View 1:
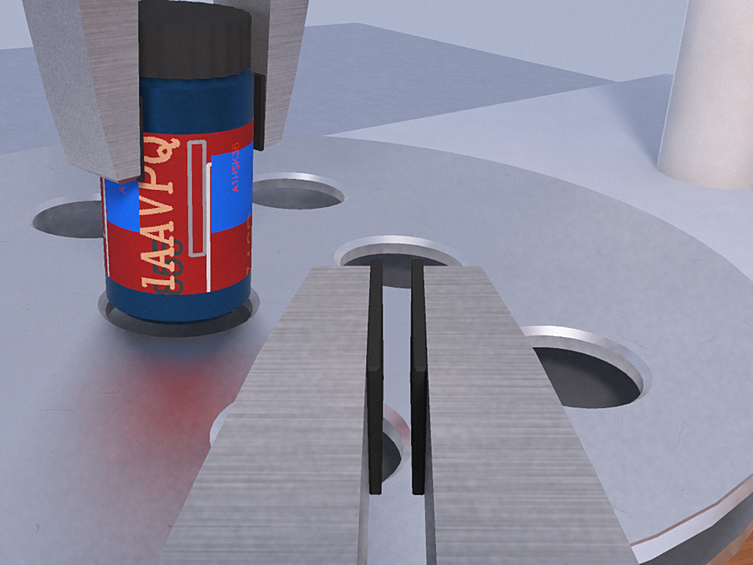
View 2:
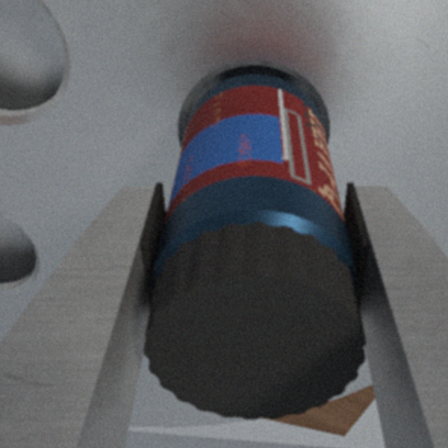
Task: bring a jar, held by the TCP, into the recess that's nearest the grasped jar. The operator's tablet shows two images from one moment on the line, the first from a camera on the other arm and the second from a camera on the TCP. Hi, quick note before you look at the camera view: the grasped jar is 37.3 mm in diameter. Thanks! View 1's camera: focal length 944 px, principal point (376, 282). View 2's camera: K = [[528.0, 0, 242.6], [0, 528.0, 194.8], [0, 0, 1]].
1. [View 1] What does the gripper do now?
It's lined up and straight, so slide it straight in.
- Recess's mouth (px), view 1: (180, 301)
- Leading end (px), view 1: (179, 296)
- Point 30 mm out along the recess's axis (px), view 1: (178, 193)
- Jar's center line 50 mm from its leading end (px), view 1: (176, 109)
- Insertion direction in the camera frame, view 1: [-0.07, 0.91, 0.40]
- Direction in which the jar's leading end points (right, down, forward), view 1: [-0.07, 0.91, 0.40]
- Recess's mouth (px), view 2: (253, 134)
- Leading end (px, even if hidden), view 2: (254, 136)
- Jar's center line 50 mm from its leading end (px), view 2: (254, 258)
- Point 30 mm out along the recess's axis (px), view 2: (252, 196)
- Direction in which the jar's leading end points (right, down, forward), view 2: [0.02, -0.57, 0.82]
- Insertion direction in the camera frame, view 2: [0.02, -0.57, 0.82]
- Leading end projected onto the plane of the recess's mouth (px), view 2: (254, 133)
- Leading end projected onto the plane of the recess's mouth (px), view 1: (179, 301)
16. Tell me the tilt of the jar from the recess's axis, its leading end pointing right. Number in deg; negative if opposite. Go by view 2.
0
